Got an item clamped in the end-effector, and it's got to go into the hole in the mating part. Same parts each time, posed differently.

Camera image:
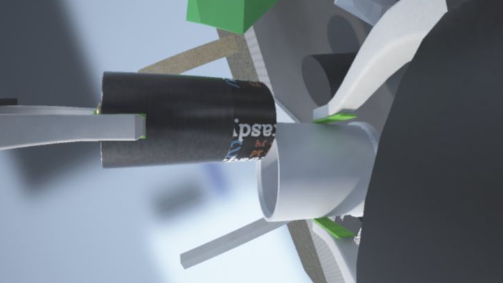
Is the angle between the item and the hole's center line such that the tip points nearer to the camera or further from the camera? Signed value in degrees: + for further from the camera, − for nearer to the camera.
18
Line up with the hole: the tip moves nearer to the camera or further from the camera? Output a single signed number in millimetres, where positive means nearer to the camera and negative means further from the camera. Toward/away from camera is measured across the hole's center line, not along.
-2
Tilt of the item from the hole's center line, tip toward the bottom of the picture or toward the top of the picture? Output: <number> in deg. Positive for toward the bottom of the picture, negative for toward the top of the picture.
-2
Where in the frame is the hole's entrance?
(265, 171)
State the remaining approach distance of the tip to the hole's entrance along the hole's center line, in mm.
5 mm

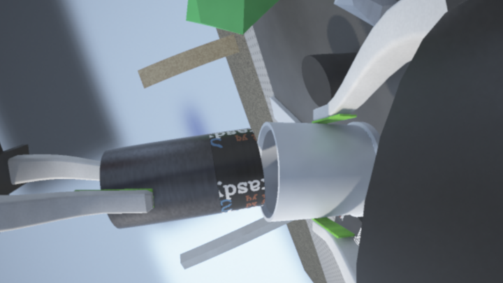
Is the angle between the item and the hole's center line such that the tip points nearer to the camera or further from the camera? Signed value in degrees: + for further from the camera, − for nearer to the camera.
-2
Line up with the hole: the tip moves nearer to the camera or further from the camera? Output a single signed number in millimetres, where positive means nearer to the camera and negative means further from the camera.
-1
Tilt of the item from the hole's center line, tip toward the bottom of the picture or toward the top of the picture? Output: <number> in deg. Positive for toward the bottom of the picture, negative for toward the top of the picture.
-8
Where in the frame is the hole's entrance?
(265, 171)
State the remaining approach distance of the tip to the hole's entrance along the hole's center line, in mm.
5 mm

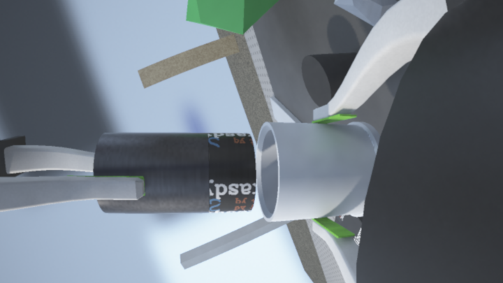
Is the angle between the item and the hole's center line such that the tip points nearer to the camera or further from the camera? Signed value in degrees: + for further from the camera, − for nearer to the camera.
0
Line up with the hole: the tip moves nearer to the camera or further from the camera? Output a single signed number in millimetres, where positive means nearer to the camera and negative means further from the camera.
0
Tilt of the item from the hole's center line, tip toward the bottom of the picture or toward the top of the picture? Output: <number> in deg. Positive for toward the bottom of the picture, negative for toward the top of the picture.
0
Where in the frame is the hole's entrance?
(265, 171)
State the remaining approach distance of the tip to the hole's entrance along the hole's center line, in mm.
7 mm

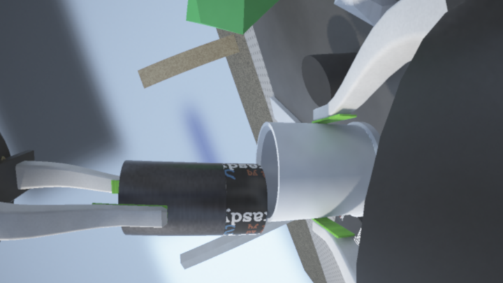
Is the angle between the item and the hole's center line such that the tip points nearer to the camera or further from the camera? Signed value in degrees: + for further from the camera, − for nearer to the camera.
3
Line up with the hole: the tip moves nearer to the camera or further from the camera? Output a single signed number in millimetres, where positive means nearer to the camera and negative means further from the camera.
13
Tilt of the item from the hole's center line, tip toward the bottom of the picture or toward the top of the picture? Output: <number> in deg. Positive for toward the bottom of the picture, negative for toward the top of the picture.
2
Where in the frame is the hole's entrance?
(265, 171)
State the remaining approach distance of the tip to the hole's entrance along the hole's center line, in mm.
1 mm

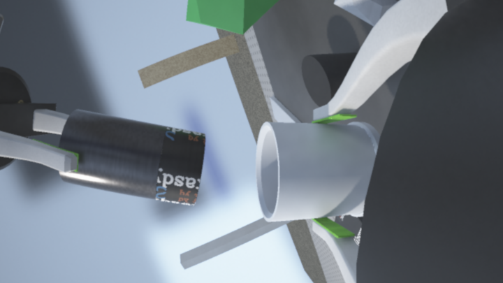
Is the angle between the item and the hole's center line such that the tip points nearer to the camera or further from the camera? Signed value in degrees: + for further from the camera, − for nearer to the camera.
5
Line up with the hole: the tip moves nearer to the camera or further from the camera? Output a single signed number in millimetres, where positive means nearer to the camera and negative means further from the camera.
12
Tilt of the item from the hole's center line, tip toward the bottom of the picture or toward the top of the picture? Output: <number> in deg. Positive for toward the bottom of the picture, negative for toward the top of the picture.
10
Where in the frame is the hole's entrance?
(265, 171)
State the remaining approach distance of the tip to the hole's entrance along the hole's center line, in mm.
28 mm

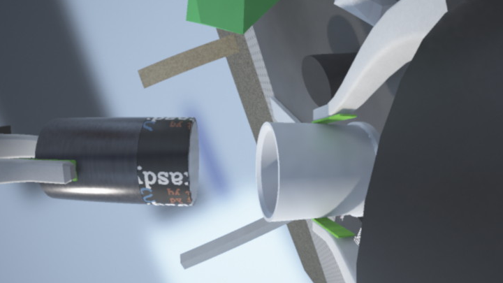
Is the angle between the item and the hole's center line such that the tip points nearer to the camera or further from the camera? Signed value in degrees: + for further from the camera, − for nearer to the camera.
-7
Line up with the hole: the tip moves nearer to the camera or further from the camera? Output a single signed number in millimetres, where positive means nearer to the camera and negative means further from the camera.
-11
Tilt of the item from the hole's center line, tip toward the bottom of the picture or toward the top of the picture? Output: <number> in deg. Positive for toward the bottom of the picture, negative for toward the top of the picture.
1
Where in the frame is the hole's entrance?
(265, 171)
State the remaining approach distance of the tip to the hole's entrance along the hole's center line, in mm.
30 mm

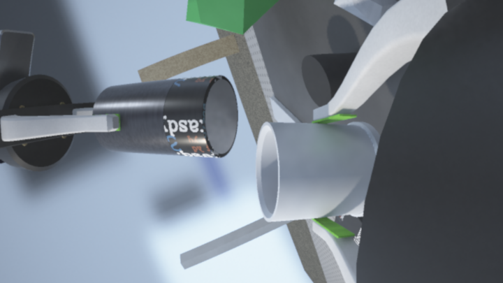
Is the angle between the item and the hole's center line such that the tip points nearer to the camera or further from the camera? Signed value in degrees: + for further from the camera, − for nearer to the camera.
-30
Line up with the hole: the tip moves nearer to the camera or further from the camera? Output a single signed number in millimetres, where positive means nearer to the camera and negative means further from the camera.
-5
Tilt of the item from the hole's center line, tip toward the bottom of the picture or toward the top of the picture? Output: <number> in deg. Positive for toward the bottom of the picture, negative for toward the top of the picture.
2
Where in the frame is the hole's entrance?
(265, 171)
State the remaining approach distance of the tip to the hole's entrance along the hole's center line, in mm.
19 mm

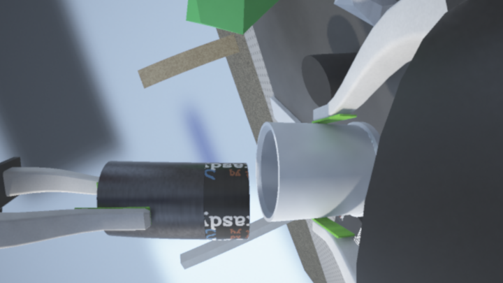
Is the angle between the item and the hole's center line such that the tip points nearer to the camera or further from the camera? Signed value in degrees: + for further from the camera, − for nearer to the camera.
-5
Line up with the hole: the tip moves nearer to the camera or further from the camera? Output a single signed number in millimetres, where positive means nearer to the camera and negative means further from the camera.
3
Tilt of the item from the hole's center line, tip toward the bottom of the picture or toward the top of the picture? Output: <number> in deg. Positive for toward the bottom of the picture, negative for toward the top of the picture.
2
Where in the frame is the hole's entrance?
(265, 171)
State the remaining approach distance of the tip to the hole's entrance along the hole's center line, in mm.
8 mm
